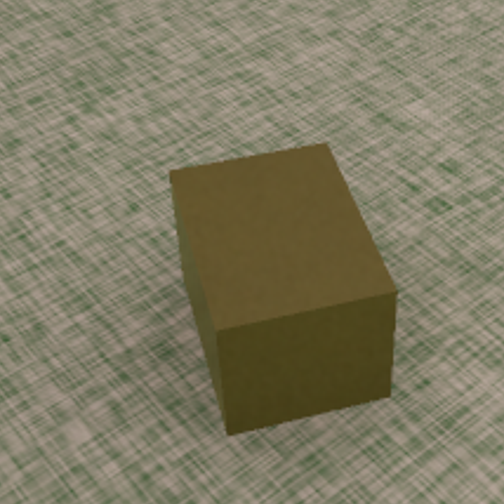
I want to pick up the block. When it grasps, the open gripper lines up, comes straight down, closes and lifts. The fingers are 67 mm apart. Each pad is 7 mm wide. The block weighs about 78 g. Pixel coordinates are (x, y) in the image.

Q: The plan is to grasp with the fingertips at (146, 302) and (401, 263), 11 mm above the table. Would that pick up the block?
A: Yes.
